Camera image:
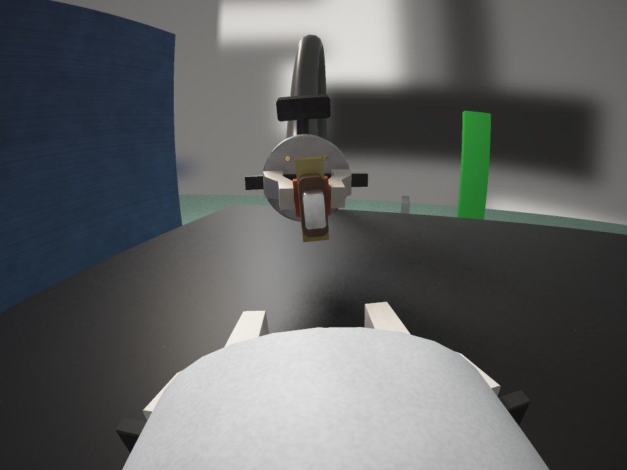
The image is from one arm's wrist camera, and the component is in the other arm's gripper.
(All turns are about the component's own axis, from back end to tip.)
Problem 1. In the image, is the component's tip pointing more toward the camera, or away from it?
toward
